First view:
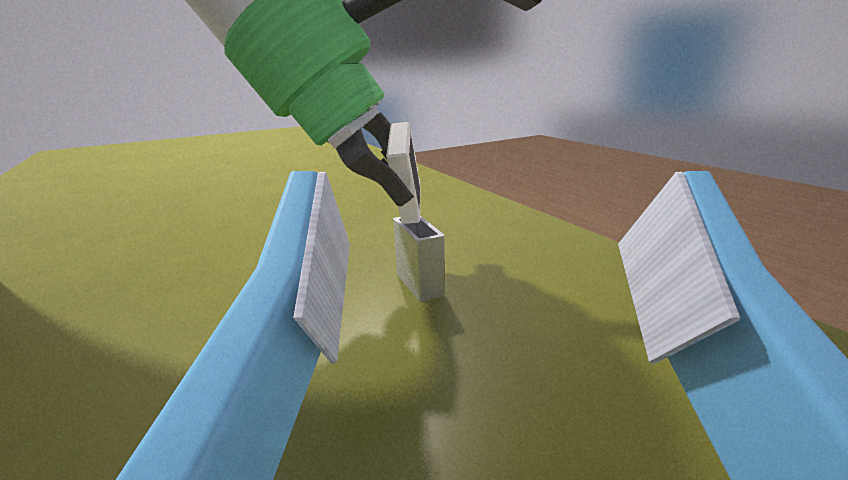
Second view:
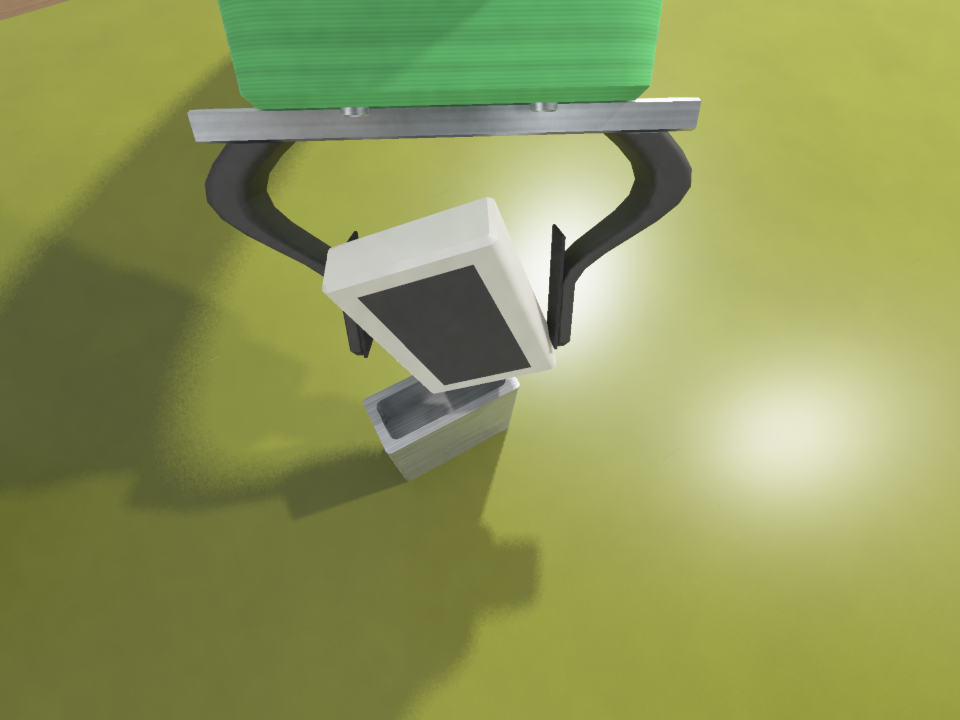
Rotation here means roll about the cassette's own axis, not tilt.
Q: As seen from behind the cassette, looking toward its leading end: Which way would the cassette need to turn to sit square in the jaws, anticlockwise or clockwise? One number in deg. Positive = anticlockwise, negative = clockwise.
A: 1
